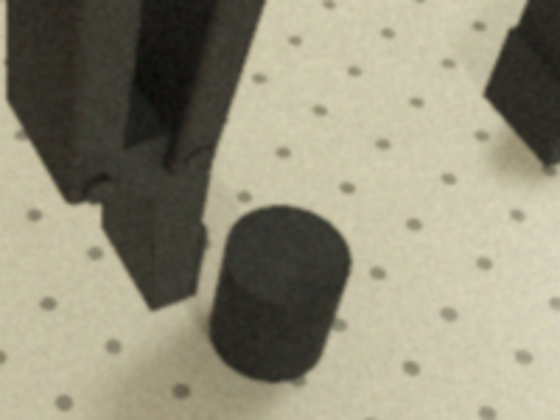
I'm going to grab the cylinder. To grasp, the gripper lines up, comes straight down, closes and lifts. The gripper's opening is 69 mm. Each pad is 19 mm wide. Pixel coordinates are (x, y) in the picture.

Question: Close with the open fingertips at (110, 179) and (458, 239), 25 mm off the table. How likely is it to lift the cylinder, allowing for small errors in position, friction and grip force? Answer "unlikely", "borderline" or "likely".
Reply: borderline
